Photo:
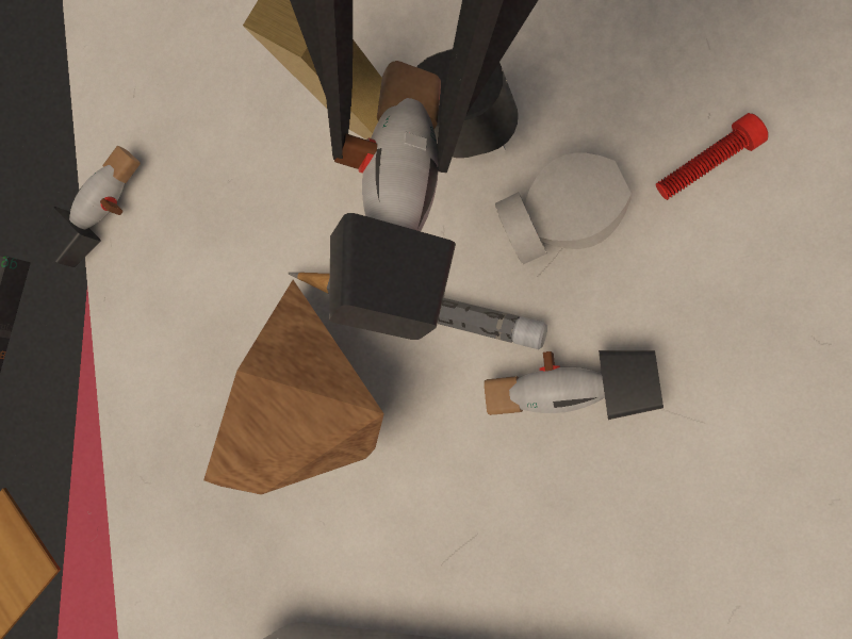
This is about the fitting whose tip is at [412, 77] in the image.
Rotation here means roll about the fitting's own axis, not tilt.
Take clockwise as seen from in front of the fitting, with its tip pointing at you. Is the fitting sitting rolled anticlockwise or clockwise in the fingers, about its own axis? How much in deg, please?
anticlockwise, 17°

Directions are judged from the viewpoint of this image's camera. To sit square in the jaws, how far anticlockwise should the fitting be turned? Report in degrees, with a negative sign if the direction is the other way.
+17

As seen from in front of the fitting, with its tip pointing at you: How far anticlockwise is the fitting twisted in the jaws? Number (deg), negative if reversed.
+17

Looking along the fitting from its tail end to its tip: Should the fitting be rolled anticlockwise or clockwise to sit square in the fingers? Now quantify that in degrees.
anticlockwise, 17°
